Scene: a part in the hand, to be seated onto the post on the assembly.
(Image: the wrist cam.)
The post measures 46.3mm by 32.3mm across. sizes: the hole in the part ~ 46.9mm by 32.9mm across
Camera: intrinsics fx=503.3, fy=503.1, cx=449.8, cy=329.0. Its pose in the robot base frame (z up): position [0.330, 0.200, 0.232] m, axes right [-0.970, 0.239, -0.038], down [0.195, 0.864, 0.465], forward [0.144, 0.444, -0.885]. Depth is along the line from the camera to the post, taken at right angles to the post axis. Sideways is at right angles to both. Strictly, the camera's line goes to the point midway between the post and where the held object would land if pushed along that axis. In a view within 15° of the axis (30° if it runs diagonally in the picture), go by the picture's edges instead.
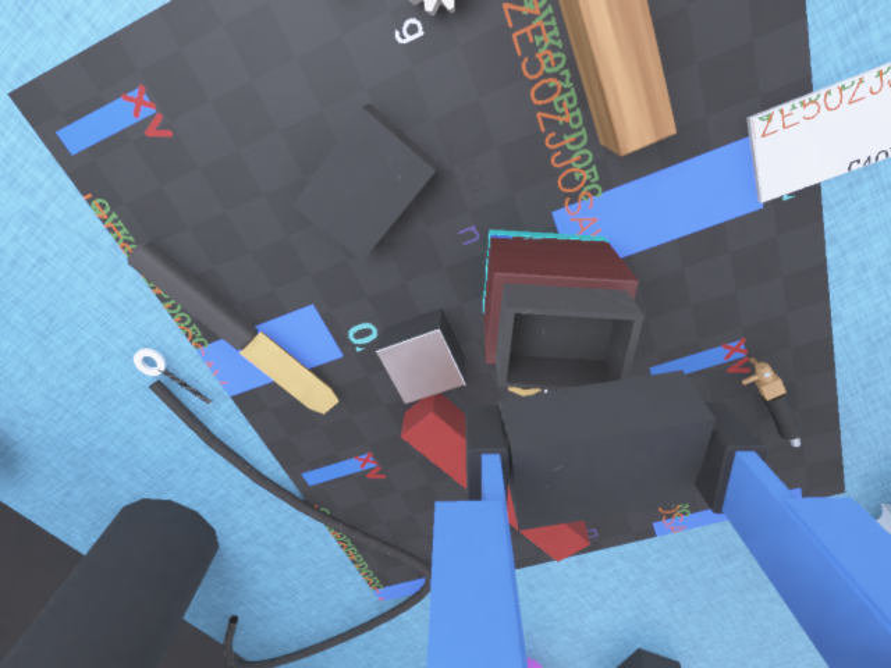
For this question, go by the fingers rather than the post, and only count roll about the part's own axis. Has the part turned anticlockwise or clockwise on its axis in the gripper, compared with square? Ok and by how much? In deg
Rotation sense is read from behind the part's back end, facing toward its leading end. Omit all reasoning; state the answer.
Anticlockwise, 6°
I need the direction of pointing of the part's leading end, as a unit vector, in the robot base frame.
[0.09, -0.21, -0.97]
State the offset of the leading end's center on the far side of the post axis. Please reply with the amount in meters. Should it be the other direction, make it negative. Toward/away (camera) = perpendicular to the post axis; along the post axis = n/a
0.007
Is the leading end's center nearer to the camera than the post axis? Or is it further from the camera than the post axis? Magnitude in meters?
Further, 0.007 m
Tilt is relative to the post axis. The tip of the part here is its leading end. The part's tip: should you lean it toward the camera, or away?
away
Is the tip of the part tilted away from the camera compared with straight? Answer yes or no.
no
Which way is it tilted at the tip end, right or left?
left
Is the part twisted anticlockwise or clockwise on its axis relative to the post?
Anticlockwise
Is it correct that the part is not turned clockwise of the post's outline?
Yes
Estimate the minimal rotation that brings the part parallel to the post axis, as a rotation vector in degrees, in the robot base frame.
[12, 5, 0]
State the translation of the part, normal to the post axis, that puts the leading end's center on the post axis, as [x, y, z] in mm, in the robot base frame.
[-0.5, -7.3, 0.0]
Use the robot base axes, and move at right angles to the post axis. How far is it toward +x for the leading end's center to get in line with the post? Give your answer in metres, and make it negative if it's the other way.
-0.001
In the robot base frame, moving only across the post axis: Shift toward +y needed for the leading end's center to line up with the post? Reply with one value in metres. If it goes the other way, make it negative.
-0.007
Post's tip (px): (567, 352)
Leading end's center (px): (587, 428)
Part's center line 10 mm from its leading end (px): (598, 454)
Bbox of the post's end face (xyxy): [498, 307, 644, 394]
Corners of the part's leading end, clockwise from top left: (498, 399), (681, 369), (663, 453), (507, 478)
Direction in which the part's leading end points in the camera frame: [-0.10, -0.61, 0.78]
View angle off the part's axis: 53°
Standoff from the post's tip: 0.033 m
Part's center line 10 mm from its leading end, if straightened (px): (594, 450)
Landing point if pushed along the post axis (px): (569, 370)
